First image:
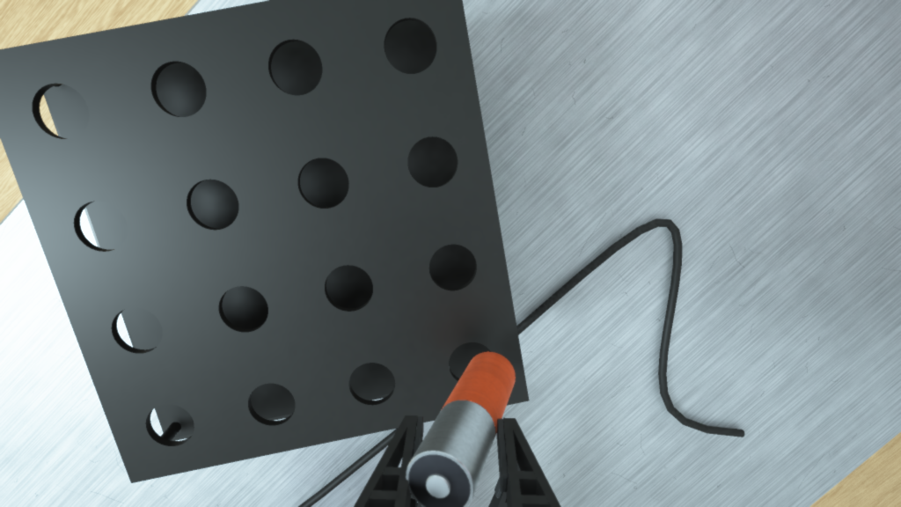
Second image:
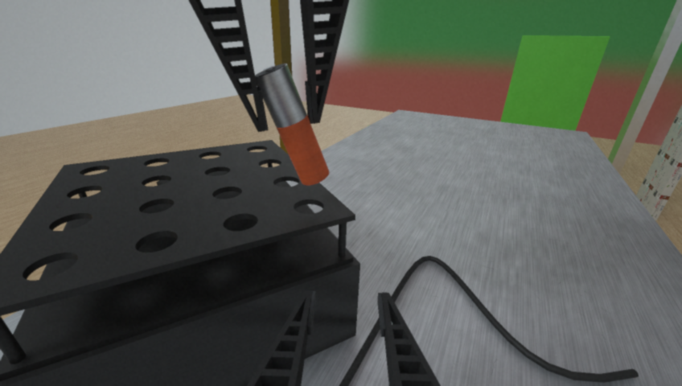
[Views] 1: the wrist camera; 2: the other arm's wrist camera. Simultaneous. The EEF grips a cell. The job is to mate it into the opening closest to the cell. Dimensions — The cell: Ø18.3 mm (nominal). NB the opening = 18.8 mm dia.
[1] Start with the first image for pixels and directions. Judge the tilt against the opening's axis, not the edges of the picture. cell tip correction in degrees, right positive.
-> -19
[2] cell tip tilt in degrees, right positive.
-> 19
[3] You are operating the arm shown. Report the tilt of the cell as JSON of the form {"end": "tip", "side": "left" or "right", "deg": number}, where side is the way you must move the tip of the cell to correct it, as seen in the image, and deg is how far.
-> {"end": "tip", "side": "left", "deg": 19}
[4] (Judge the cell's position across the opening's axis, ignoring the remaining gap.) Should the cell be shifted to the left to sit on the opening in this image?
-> Yes
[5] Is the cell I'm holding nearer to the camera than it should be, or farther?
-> It's nearer than it should be.
